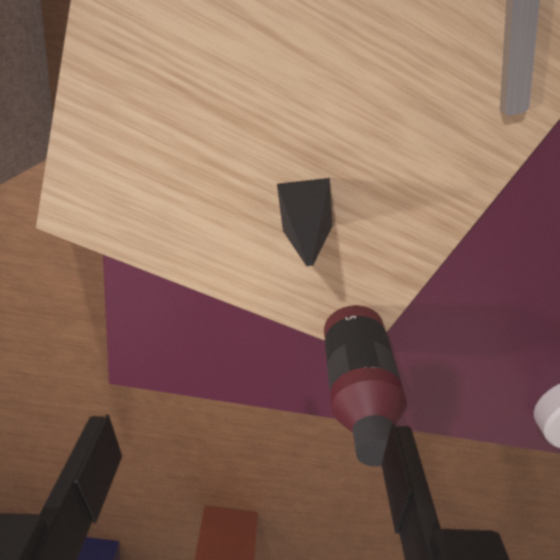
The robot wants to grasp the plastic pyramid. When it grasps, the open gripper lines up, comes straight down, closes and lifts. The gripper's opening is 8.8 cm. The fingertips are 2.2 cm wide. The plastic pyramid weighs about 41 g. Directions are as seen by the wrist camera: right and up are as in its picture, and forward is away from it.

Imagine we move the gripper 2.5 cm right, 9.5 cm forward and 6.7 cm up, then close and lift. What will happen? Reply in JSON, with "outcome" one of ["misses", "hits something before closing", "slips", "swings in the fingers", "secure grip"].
{"outcome": "secure grip"}

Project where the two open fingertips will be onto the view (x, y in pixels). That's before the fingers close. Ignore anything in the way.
[228, 252] and [385, 256]

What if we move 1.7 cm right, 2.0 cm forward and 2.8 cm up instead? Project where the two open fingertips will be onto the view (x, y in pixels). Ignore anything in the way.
[182, 342] and [417, 349]

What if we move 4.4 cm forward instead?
[157, 396] and [358, 402]

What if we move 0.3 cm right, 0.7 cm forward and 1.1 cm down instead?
[132, 460] and [388, 469]

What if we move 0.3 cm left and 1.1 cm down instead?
[105, 469] and [375, 478]

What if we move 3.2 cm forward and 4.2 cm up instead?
[148, 301] and [365, 308]

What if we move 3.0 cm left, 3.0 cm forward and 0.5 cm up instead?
[71, 395] and [289, 401]

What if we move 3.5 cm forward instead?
[151, 402] and [363, 409]

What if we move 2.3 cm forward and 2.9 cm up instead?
[141, 337] and [369, 344]
